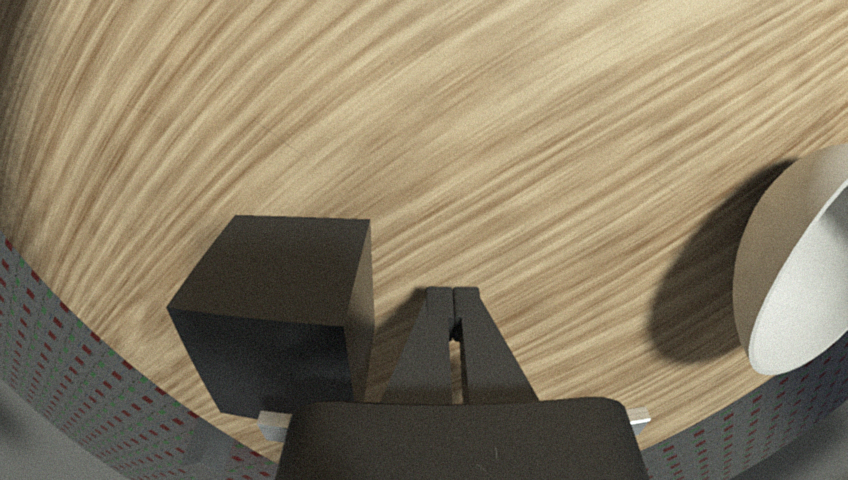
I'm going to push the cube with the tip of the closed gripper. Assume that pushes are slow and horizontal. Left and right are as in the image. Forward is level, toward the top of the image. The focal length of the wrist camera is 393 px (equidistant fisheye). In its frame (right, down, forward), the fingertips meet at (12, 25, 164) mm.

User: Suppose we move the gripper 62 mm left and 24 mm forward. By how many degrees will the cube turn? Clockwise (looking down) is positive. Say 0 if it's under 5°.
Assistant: -28

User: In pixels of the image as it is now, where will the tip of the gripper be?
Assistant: (297, 251)

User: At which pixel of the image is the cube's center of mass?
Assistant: (289, 320)

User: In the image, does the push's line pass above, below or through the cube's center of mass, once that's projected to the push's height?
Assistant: Above it

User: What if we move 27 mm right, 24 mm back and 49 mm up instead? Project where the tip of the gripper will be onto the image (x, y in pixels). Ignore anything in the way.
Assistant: (523, 427)

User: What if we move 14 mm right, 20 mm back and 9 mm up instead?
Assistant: (483, 346)

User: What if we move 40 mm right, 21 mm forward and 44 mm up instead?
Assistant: (584, 339)

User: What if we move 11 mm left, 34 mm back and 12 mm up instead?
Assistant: (426, 371)

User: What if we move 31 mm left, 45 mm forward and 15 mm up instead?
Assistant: (363, 225)

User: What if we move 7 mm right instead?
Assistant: (467, 299)

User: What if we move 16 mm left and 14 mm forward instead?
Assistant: (413, 272)
